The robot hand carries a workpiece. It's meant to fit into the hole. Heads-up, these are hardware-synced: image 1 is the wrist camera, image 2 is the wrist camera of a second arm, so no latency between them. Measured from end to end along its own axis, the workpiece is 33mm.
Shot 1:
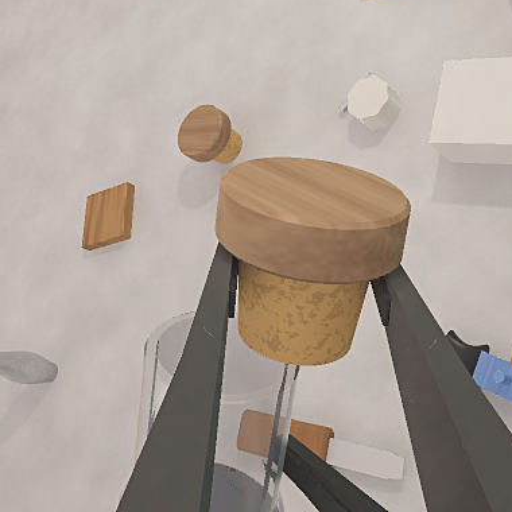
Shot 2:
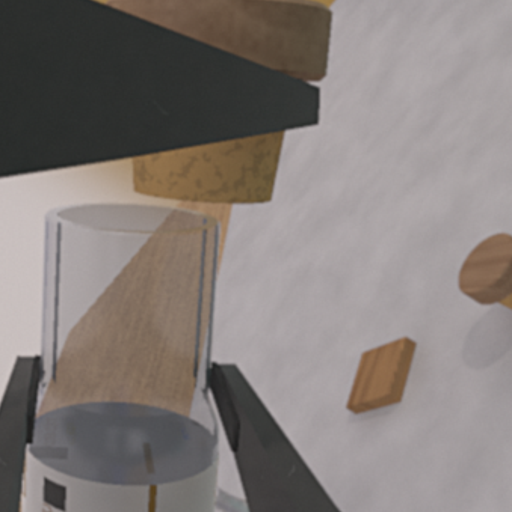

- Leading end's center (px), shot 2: [201, 194]
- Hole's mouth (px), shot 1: [222, 351]

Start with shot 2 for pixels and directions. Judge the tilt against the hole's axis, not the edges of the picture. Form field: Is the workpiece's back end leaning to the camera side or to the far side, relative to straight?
The back end leans 2.2° to the far side.

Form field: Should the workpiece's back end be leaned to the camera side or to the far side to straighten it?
The back end should be leaned 2.2° to the camera side.
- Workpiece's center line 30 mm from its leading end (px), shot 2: [215, 23]
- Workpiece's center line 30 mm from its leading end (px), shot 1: [313, 201]
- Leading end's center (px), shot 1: [294, 333]
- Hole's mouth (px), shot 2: [132, 216]
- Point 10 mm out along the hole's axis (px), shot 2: [134, 164]

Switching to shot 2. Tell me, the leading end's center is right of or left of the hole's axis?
Right

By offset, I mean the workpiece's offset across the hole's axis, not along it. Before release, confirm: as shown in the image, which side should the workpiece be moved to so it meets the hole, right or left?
Left
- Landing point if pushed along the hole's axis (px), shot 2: [199, 227]
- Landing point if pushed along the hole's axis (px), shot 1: [290, 357]
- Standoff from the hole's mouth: 6.0 mm
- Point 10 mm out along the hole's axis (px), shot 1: [228, 310]
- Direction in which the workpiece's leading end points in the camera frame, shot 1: [-0.12, 0.96, 0.24]

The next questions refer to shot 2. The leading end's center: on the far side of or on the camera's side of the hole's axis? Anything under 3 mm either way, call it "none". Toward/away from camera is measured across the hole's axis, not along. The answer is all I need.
Camera's side

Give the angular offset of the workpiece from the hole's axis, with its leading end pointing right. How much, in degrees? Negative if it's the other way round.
-0.9
